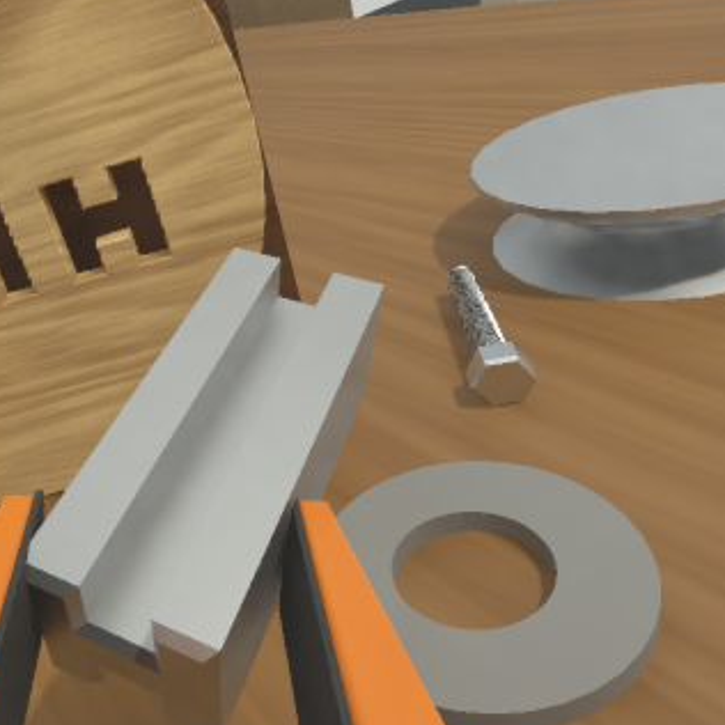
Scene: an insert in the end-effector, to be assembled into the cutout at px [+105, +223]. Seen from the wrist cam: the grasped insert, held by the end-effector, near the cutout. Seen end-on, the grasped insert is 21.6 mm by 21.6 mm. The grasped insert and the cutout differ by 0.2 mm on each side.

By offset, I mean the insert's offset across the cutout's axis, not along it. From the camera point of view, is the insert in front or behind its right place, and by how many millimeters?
In front, 2.1 mm

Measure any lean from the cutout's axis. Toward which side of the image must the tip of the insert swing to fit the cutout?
Left

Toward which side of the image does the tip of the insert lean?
Right

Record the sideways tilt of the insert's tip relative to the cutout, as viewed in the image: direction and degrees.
Right, 26°

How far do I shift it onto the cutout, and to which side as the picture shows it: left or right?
34.2 mm to the left

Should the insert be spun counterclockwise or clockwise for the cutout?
Counterclockwise

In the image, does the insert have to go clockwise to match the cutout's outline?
No.

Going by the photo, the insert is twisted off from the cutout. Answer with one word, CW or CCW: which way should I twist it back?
CCW

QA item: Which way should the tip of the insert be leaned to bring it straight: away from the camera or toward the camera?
The tip should be leaned 16° away from the camera.

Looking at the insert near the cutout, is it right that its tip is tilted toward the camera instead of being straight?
Yes
